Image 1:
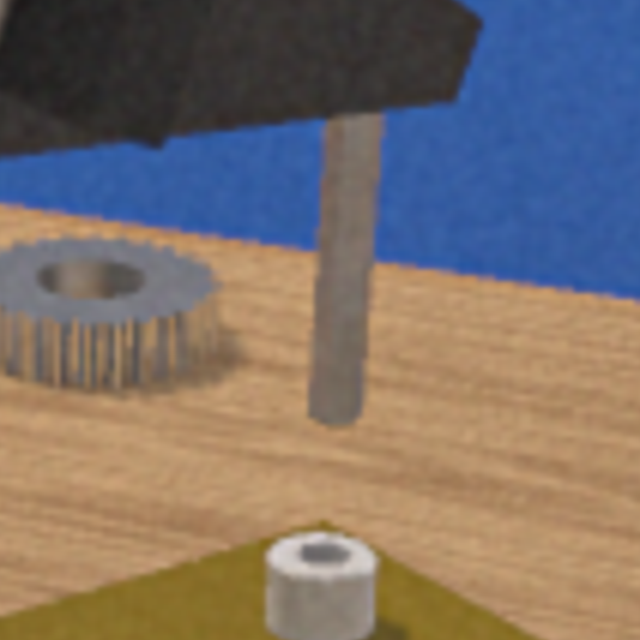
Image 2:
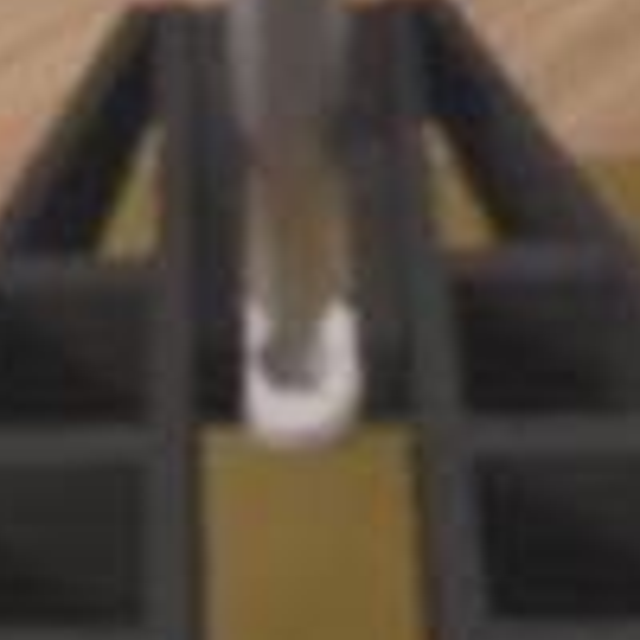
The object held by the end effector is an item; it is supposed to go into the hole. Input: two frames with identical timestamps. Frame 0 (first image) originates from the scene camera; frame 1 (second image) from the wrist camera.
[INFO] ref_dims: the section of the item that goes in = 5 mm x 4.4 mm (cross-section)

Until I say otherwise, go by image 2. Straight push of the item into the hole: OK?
Yes. It's lined up and straight, so push it straight in.

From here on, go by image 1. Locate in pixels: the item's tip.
(334, 418)

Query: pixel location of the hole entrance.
(323, 554)

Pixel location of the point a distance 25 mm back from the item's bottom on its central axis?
(351, 152)

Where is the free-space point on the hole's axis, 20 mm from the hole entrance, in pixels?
(335, 352)

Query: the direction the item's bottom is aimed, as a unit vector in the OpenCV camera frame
[-0.02, 0.89, 0.46]

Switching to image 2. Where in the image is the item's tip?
(293, 306)

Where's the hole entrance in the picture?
(293, 357)

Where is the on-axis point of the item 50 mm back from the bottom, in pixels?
(289, 42)

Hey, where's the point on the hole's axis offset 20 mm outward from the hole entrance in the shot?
(291, 287)

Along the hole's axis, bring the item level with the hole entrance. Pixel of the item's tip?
(295, 352)

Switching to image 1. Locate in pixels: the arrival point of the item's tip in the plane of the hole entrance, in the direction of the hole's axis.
(326, 554)
